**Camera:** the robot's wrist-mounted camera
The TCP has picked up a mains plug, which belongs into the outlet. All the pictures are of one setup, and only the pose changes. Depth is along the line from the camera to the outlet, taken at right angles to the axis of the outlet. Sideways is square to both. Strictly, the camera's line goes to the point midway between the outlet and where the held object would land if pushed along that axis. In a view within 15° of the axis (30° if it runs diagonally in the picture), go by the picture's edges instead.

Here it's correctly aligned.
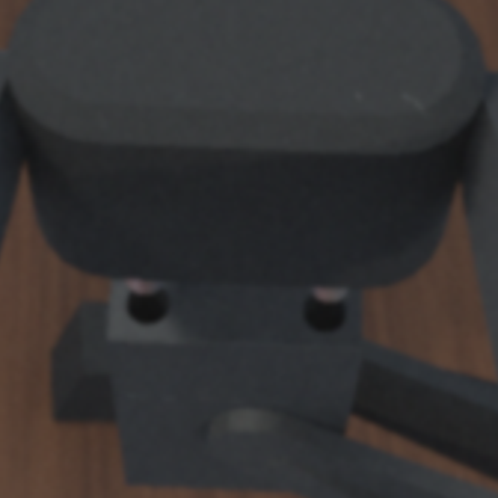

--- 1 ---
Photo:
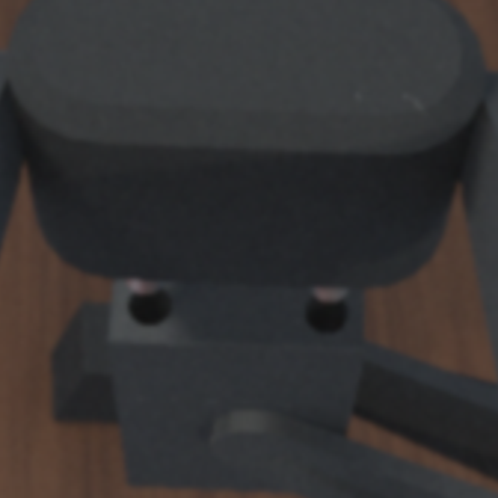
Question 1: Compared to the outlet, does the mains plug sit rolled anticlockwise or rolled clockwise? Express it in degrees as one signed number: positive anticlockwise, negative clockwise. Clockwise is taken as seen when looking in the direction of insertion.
0
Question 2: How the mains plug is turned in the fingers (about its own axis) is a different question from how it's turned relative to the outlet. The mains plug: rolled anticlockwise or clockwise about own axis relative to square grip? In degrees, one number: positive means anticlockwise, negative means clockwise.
0
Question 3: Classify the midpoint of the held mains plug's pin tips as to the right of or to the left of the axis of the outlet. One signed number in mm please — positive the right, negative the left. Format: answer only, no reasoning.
-0.2
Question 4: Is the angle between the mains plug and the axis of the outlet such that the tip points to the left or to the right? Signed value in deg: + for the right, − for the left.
0
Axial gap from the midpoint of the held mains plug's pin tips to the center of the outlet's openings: 7.5 mm

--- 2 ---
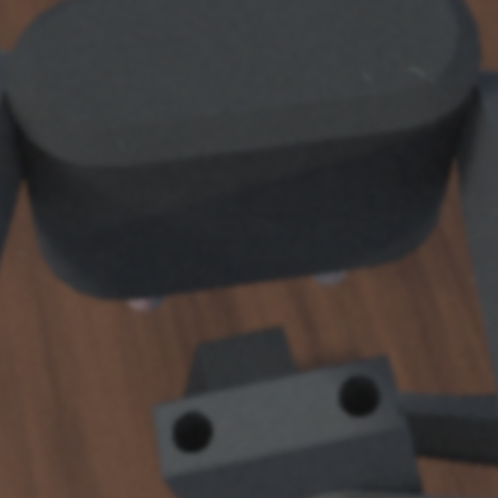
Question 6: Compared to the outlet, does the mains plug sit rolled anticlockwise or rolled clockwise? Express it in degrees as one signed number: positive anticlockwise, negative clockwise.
0
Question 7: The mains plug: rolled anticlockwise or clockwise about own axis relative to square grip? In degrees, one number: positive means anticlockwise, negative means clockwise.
11
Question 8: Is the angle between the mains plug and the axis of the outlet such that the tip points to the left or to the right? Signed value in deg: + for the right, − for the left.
-11
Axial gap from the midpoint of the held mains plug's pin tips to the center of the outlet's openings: 19.7 mm

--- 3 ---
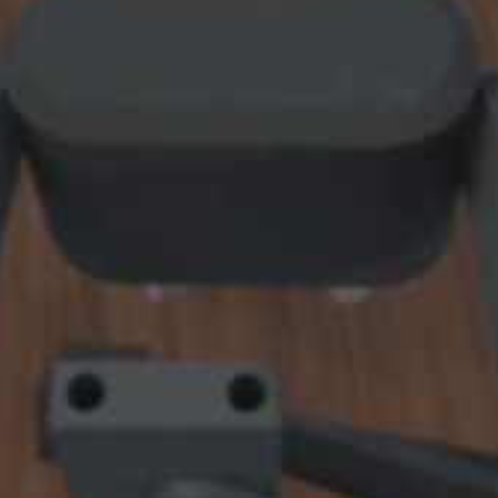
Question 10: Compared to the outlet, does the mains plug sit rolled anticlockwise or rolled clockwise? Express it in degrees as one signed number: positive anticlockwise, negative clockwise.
-2
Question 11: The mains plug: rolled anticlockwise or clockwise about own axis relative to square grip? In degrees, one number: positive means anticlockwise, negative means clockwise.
0
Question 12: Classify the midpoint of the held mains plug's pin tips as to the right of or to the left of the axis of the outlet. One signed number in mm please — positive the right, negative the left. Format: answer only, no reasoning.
10.4
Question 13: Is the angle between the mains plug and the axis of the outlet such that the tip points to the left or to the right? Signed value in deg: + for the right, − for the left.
2
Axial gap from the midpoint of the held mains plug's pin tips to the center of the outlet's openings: 29.0 mm

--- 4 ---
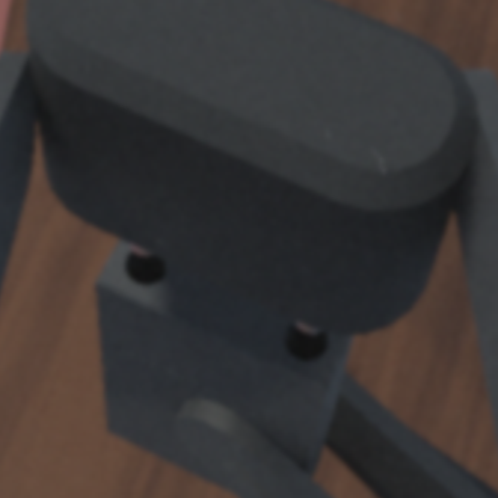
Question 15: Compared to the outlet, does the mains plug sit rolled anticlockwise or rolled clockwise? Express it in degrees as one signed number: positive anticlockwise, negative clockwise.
0
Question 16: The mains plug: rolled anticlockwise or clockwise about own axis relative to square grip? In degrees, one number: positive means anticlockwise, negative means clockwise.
-23
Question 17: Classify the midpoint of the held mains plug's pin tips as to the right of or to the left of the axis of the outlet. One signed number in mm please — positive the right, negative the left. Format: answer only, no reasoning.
0.1
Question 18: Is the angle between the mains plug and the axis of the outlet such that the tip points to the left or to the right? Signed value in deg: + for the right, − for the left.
0
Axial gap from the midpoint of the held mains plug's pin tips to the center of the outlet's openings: 6.6 mm

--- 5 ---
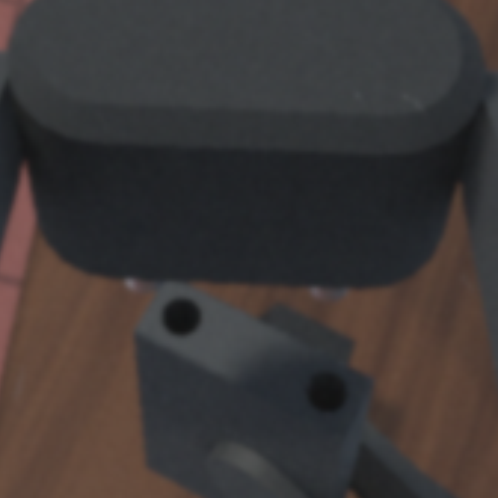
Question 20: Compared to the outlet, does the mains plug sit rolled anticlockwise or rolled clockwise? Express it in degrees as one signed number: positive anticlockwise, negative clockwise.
26
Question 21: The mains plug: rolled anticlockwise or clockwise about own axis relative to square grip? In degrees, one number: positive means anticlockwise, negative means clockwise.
0
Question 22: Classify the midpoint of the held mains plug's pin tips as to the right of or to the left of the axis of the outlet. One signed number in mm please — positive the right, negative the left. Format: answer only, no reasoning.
-2.1
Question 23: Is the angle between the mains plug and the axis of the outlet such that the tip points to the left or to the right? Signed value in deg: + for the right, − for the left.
0
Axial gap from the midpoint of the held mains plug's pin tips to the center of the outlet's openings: 22.3 mm

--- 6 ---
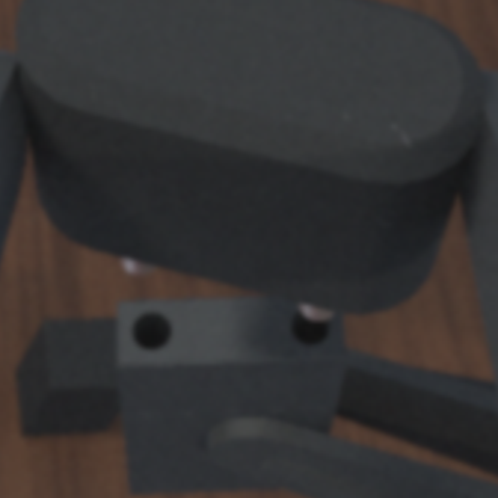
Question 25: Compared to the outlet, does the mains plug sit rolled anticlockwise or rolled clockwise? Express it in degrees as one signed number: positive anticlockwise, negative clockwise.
-17
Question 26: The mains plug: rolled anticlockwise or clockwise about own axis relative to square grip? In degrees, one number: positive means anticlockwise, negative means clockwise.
-12
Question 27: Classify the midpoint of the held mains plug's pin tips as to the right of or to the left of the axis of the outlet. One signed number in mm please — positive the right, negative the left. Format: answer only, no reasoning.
-0.5
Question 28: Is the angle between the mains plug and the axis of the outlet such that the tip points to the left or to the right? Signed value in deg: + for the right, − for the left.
-1
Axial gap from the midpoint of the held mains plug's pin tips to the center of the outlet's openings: 27.1 mm

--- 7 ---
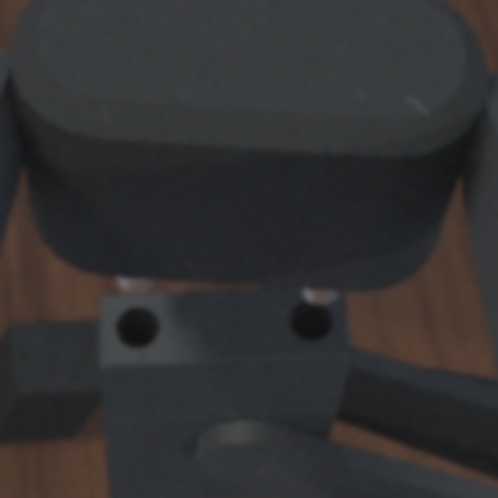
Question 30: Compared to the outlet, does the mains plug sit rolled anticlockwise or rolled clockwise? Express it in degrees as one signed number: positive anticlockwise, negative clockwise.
-6
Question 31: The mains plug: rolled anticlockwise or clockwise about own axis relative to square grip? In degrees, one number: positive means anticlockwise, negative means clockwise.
-1
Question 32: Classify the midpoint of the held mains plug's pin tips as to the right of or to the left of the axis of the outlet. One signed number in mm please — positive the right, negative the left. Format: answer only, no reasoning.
-0.1
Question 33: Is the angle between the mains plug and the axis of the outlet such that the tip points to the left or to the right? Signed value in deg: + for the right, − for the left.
0
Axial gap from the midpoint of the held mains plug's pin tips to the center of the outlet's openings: 11.2 mm
